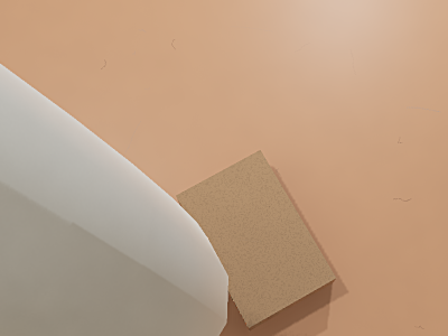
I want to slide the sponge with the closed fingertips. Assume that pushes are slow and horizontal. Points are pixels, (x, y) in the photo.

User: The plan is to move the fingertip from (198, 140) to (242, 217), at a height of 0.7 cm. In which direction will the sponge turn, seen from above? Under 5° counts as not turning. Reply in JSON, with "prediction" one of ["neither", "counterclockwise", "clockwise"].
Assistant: {"prediction": "neither"}
